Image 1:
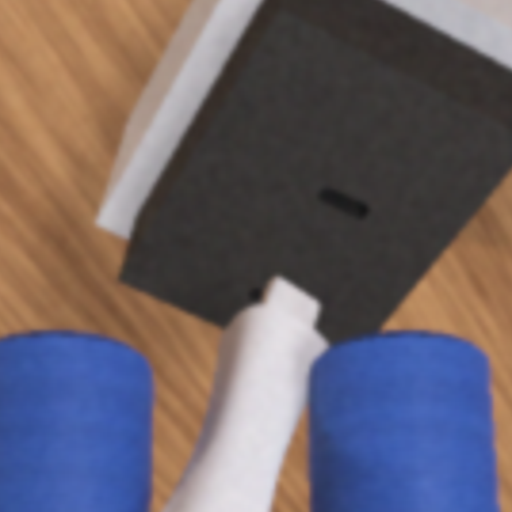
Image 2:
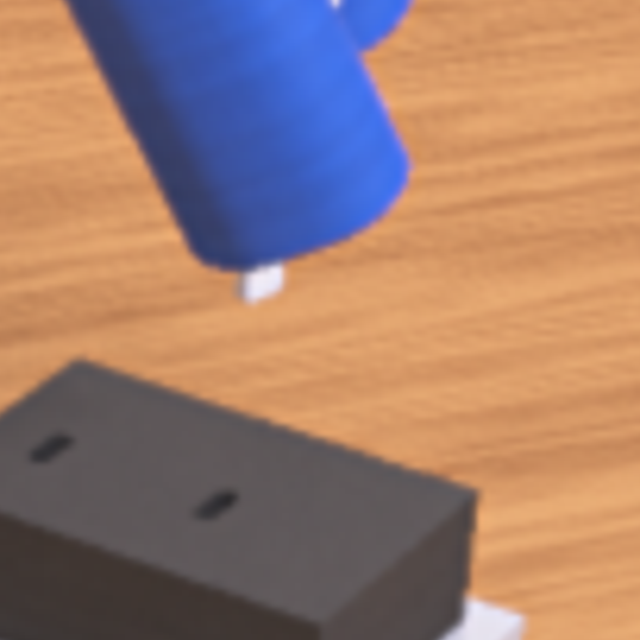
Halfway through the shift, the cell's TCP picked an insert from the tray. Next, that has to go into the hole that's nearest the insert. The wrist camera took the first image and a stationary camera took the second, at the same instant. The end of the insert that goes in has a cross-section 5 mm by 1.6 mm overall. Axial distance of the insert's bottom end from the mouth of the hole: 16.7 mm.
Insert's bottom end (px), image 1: (294, 295)
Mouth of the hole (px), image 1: (343, 203)
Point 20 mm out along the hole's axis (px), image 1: (331, 337)
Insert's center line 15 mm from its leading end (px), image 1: (254, 407)
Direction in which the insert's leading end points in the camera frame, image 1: [0.24, -0.64, 0.73]
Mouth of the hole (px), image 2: (216, 505)
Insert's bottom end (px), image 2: (257, 292)
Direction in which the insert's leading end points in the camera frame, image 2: [-0.07, 0.96, 0.28]
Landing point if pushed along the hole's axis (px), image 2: (239, 485)
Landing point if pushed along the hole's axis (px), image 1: (307, 186)
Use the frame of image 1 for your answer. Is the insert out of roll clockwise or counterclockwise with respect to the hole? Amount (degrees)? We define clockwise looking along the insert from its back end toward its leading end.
Clockwise, 4°
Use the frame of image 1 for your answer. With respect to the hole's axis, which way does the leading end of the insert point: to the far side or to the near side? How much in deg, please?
Far side, 1°
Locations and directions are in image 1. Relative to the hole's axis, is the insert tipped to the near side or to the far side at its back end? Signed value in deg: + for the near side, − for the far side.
1
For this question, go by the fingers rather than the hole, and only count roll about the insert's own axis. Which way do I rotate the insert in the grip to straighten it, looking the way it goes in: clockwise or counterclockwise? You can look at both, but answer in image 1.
counterclockwise
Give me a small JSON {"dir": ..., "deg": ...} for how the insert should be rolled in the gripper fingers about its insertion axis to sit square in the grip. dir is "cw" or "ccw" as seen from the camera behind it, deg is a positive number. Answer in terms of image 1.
{"dir": "ccw", "deg": 32}
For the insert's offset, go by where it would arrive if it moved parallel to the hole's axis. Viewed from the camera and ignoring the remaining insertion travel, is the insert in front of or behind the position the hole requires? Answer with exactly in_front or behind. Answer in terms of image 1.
in_front
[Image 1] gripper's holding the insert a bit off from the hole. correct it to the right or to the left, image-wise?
to the right
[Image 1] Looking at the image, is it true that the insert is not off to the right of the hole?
Yes
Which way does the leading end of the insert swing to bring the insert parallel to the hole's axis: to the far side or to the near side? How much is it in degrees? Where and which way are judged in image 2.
Far side, 8°
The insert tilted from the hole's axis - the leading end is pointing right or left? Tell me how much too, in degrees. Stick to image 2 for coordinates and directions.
Left, 2°
